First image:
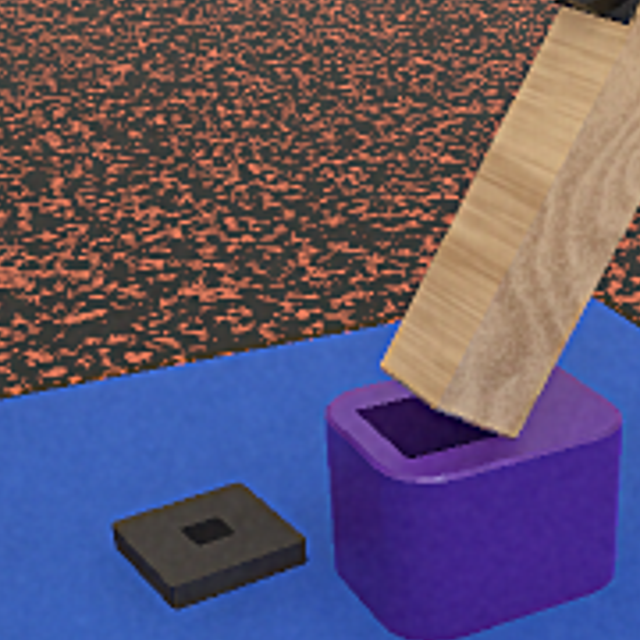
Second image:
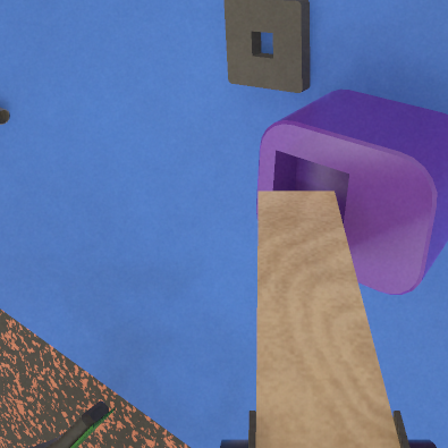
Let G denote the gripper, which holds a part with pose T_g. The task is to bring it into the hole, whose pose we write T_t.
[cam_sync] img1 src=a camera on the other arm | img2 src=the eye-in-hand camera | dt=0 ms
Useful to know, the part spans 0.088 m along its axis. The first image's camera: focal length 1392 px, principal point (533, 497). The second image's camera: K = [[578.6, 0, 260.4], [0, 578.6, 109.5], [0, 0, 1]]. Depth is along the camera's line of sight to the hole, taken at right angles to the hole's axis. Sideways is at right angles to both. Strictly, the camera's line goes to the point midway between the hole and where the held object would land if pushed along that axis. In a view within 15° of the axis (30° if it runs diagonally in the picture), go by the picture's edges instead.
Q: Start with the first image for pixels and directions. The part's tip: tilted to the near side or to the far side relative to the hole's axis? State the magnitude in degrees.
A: 18 degrees to the near side

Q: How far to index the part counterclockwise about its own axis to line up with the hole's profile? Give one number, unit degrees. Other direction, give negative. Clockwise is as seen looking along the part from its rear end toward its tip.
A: -4

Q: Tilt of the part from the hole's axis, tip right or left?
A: Left

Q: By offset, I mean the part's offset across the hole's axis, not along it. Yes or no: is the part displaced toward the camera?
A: Yes

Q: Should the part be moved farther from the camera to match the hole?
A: Yes
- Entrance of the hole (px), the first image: (434, 420)
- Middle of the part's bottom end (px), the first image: (445, 405)
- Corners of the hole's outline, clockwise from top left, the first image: (354, 410), (458, 385), (516, 430), (408, 459)
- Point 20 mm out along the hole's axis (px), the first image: (432, 327)
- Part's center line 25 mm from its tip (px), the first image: (505, 289)
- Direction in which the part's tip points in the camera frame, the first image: [-0.47, 0.87, 0.15]
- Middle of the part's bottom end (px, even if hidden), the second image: (295, 222)
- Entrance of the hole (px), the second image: (307, 198)
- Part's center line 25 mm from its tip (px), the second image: (301, 275)
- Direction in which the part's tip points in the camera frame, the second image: [0.00, -0.33, 0.94]
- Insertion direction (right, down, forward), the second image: [0.55, -0.27, 0.79]
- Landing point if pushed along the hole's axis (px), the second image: (305, 214)
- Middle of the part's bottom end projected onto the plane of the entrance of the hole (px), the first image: (446, 432)
